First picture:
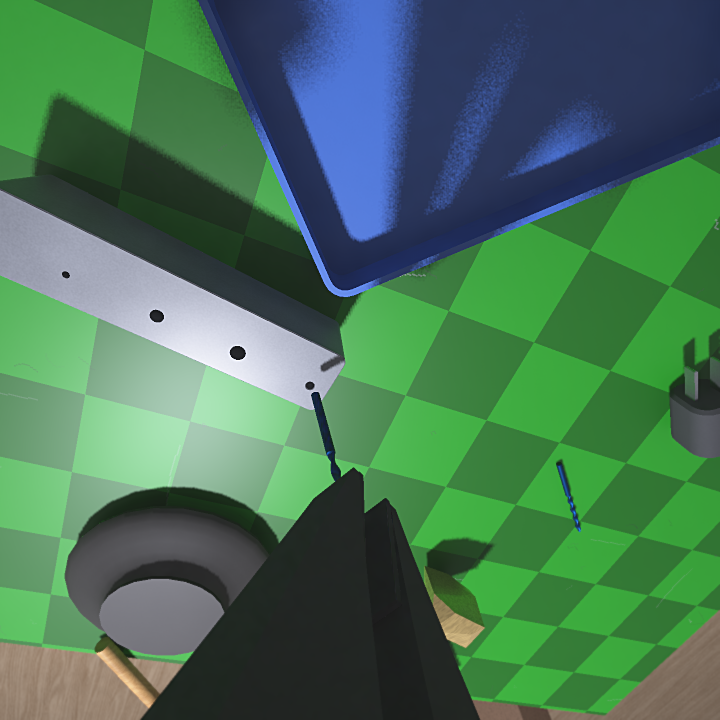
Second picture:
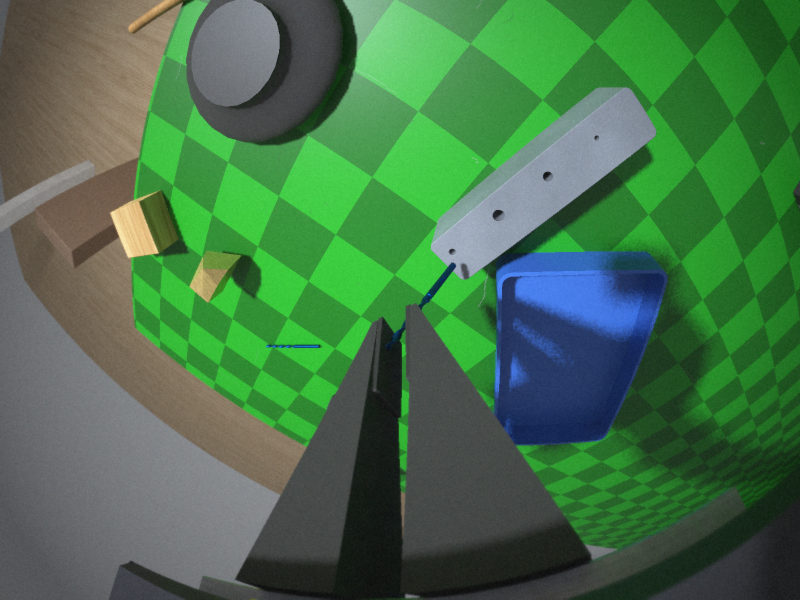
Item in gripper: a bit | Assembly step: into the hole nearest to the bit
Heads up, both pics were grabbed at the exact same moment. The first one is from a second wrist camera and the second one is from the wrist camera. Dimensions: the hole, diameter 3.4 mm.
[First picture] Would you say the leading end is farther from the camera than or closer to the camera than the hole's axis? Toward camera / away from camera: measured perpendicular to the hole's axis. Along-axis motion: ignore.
closer
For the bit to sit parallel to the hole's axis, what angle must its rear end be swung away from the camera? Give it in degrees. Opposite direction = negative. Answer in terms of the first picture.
-17
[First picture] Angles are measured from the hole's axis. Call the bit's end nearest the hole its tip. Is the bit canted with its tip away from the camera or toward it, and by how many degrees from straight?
Tip toward the camera, 17°
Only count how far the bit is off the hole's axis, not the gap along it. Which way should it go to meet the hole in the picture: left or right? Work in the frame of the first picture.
Left
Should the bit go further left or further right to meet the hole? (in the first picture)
left
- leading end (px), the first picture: (315, 394)
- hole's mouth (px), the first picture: (310, 385)
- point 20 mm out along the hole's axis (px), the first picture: (310, 414)
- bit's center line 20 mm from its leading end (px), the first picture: (326, 437)
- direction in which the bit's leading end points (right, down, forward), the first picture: [-0.26, -0.67, 0.69]
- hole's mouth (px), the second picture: (452, 252)
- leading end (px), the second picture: (453, 264)
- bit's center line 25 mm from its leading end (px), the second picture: (430, 294)
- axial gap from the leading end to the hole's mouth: 9 mm
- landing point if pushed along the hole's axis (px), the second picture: (454, 256)
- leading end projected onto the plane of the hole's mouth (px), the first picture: (314, 381)
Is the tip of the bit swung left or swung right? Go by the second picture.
It's swung right.
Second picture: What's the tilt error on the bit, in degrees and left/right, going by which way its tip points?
19° right
